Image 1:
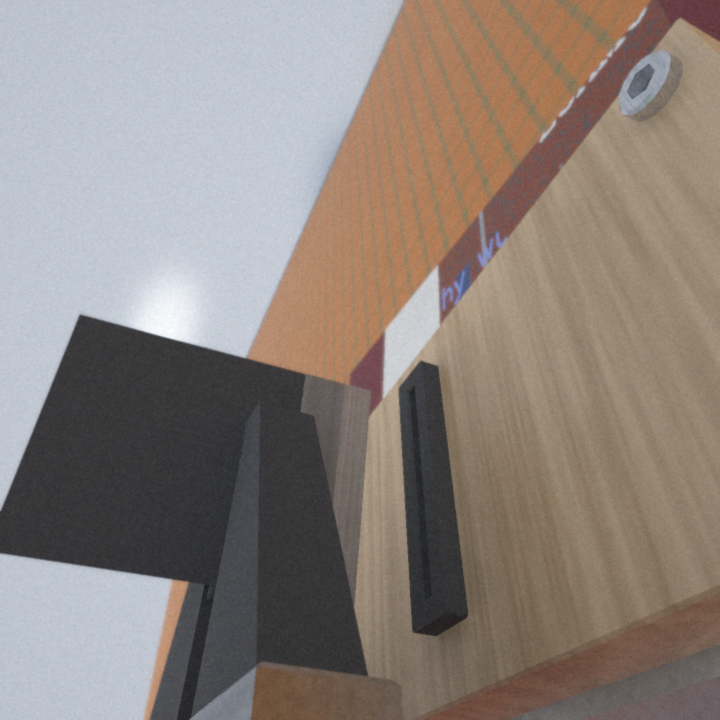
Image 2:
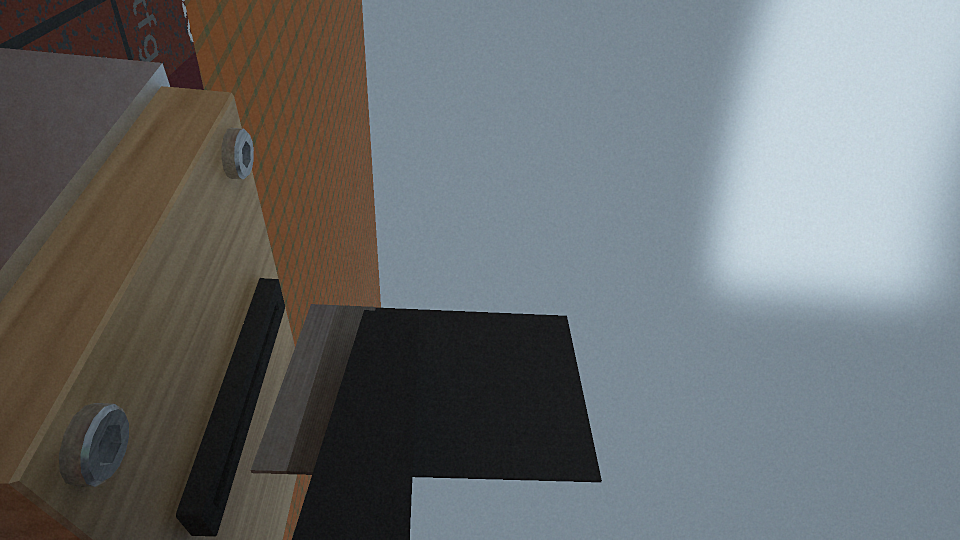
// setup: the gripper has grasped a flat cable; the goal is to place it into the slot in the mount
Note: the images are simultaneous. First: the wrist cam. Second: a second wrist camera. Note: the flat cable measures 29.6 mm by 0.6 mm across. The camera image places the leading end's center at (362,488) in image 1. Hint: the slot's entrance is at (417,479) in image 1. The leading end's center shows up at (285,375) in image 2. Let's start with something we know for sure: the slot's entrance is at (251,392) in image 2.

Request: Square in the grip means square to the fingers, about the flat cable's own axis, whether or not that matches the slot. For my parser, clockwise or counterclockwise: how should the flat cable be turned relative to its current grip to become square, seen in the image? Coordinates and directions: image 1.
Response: counterclockwise
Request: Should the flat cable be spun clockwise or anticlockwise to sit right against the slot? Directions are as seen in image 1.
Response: anticlockwise
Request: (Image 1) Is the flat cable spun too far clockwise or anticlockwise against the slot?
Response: clockwise
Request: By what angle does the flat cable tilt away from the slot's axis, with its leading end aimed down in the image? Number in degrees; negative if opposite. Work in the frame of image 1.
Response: -1
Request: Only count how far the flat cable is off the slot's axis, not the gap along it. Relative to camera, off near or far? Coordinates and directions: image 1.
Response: Far
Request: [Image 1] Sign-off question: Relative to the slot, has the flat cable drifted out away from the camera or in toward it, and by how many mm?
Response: Out away from the camera, 4.2 mm
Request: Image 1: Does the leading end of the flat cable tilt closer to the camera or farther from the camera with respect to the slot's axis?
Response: closer
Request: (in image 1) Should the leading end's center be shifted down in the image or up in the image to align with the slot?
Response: up
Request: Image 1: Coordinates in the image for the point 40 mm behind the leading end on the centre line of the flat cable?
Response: (39,419)
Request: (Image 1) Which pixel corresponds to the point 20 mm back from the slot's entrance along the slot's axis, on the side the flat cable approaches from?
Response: (271,442)
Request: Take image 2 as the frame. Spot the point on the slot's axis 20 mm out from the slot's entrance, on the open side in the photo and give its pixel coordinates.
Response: (394,399)
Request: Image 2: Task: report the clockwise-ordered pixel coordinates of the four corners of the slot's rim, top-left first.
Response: (276,302), (278,309), (218,506), (214,500)
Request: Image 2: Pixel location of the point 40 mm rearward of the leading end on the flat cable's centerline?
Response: (579,386)
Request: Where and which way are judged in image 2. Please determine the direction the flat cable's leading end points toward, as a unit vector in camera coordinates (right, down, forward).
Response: [-1.00, -0.05, -0.05]
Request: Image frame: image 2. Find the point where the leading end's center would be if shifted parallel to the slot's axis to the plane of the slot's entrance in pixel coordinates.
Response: (243,373)
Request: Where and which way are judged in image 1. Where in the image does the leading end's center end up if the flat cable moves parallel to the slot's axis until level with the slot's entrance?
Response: (399,497)
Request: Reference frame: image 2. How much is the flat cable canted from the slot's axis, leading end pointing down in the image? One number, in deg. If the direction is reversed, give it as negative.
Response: 1
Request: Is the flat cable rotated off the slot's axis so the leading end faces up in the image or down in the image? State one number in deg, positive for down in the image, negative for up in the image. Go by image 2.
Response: 1
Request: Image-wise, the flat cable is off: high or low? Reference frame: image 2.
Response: High
